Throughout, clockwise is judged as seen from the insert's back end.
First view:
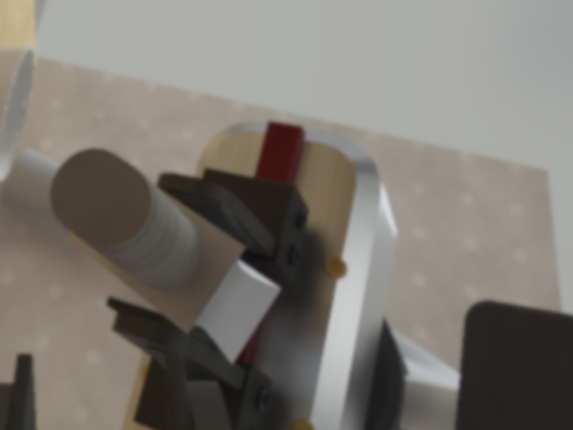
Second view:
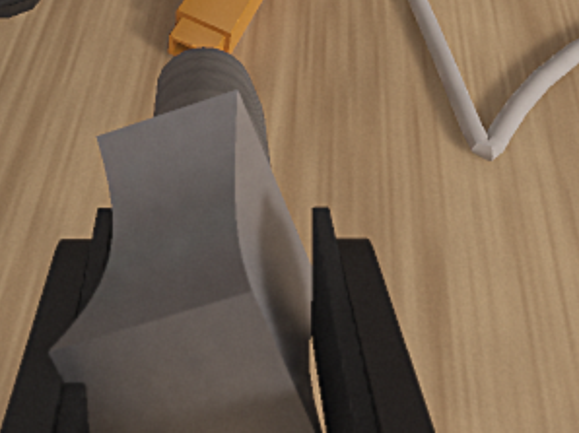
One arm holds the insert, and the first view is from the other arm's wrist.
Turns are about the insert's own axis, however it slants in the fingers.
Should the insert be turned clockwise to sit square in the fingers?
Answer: Yes
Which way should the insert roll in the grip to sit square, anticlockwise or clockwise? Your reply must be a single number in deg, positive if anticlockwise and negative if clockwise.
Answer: -20
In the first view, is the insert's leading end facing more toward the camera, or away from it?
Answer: Toward
